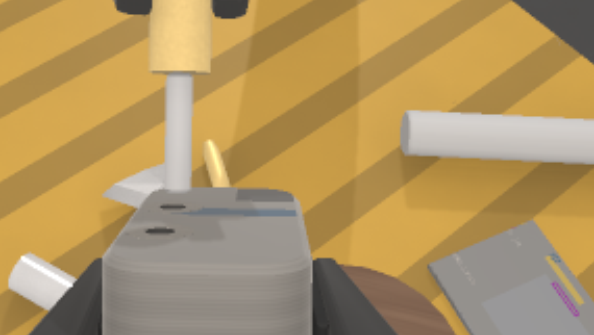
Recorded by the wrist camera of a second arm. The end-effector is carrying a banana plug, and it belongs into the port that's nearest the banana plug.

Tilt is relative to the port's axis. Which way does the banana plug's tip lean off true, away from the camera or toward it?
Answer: Toward
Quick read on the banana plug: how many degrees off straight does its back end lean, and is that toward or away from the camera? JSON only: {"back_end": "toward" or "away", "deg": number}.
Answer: {"back_end": "away", "deg": 6}
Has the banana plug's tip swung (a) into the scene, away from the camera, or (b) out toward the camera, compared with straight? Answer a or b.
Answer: b
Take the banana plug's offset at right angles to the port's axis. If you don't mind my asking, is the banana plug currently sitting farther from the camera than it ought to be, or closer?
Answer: farther
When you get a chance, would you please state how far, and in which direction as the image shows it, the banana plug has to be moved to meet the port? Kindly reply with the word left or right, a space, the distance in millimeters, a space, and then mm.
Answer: left 2.6 mm
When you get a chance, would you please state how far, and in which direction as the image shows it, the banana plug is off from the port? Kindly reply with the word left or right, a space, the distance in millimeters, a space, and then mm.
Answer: right 2.6 mm
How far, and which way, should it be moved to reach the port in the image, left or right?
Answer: 2.6 mm left
